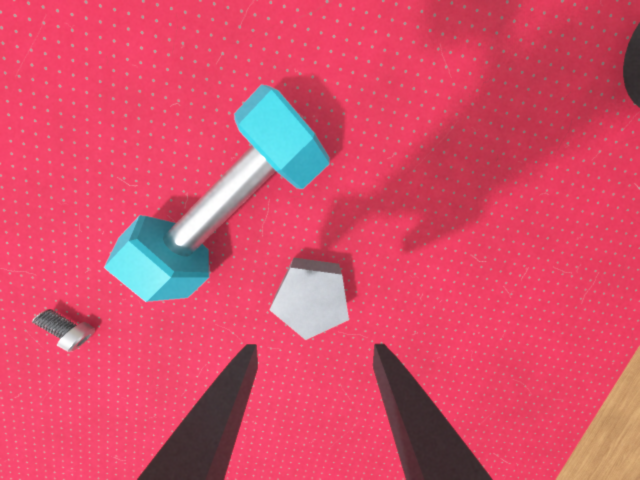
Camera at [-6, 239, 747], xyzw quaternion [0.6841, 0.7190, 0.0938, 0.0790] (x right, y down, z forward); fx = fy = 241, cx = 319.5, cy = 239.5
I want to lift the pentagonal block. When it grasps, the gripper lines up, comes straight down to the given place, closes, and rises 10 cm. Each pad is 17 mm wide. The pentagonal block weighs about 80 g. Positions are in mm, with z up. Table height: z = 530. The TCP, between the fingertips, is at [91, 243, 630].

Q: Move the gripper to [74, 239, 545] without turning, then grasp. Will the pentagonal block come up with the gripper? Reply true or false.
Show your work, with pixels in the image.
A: Open fingertips: [275, 271] and [349, 271]
Their height above the table: 15 mm
Way in: clear.
The fingers overlap it by 12 mm from their tips.
Width at the pads: 52 mm
Once gripped, the pads press on it about 20° from head-on.
Weight: about 80 g
Center of mass: [311, 295], 25 mm horizontally from the middle of where it's gripped
The pads can hold that.
Answer: true

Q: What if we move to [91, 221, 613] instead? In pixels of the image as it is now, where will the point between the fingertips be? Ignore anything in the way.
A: [281, 335]

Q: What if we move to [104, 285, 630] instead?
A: [385, 376]
